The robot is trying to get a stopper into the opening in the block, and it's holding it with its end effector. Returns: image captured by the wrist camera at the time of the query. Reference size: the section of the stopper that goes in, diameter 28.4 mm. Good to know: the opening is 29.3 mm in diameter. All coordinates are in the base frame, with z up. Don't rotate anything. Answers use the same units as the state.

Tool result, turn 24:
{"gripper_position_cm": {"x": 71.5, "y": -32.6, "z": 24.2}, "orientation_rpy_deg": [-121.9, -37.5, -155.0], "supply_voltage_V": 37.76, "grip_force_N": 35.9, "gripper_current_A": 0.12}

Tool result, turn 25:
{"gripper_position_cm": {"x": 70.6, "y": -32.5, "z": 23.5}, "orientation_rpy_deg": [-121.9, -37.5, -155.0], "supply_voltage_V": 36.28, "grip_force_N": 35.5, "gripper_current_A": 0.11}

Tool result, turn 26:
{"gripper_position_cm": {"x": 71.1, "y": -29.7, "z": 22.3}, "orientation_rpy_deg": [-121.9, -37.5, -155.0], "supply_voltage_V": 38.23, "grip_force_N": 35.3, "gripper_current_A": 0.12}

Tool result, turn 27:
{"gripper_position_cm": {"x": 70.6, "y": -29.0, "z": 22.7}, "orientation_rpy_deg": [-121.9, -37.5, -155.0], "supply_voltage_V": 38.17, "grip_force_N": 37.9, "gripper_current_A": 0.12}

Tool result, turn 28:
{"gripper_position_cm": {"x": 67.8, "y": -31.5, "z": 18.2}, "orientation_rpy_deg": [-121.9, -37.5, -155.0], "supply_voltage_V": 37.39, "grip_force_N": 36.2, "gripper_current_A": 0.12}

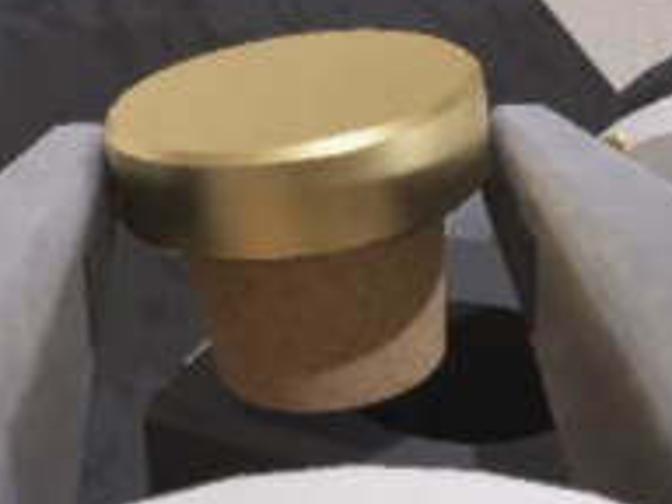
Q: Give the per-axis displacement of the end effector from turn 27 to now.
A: {"x": -2.8, "y": -2.5, "z": -4.5}
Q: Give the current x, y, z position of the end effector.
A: {"x": 67.8, "y": -31.5, "z": 18.2}
